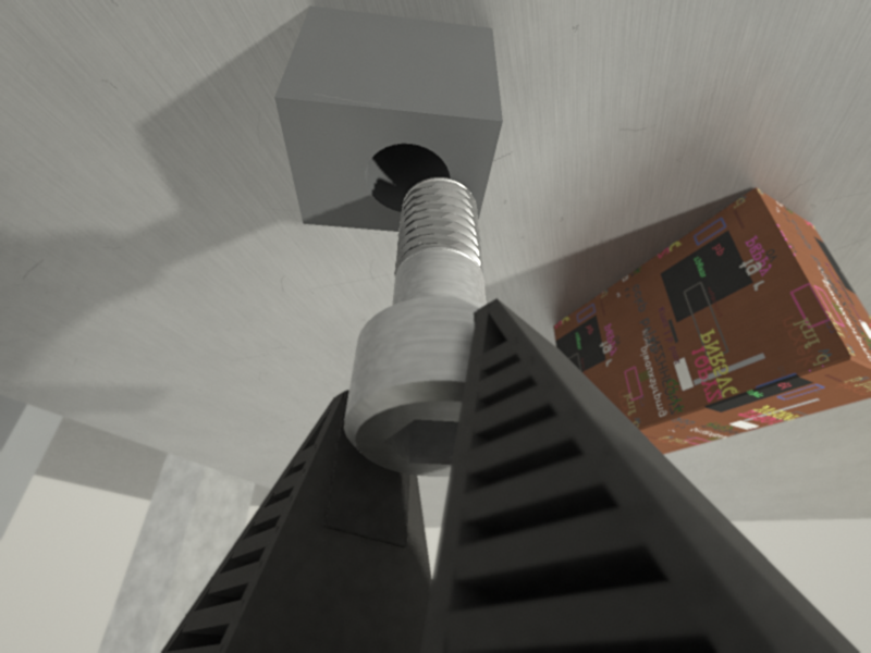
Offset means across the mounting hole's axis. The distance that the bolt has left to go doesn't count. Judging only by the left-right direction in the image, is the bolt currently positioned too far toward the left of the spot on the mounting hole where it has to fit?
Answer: No
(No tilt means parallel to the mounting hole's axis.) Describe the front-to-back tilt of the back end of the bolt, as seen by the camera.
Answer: Leaning toward the camera
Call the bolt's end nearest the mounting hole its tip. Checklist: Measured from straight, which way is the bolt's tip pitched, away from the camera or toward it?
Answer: The tip is pitched 9° away from the camera.
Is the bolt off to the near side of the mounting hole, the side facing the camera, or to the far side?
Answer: far
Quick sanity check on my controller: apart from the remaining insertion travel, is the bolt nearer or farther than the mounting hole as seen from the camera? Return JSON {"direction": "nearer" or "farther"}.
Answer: {"direction": "farther"}
